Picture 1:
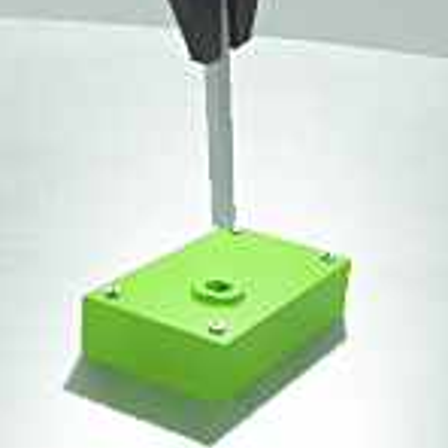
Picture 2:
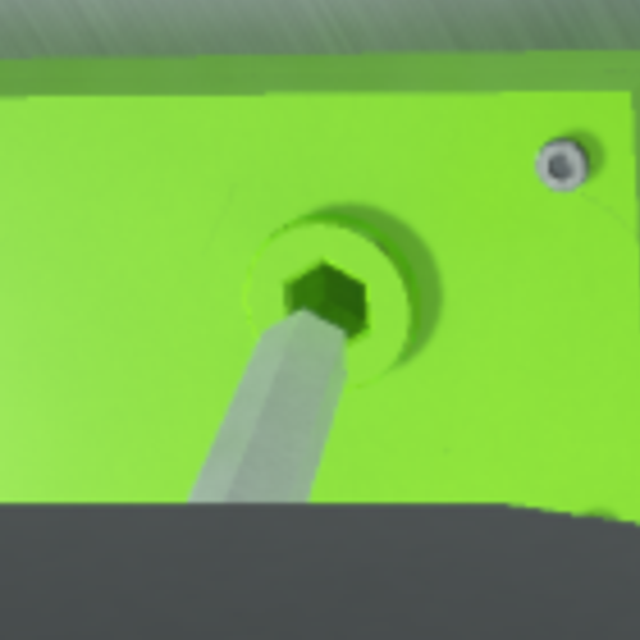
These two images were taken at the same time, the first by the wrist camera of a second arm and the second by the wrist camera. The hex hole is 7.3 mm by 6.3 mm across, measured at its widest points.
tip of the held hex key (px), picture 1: (223, 223)
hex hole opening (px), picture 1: (218, 286)
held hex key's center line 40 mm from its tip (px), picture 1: (217, 74)
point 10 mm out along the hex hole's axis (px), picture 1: (222, 250)
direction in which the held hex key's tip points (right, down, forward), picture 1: [0.13, 0.78, 0.61]
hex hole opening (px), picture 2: (327, 307)
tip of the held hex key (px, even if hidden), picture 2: (305, 352)
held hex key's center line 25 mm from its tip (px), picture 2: (257, 480)
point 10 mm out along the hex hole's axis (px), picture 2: (284, 345)
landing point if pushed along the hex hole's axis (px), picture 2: (387, 276)
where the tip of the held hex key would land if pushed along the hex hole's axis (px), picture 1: (216, 295)
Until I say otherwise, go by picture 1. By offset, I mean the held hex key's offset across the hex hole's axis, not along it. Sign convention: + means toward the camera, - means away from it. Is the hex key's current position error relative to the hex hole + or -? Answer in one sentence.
The error is +.
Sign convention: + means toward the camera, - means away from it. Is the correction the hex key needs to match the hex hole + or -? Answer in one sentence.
The correction is -.
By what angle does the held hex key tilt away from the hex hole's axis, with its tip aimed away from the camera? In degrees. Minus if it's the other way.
11
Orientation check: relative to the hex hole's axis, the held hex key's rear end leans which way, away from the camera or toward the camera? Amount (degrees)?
toward, 11 degrees
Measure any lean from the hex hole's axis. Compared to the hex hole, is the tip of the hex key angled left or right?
Right.
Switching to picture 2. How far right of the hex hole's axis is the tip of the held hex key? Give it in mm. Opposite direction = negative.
5.1
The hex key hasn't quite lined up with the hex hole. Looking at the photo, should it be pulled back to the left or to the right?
It should be pulled back to the left.
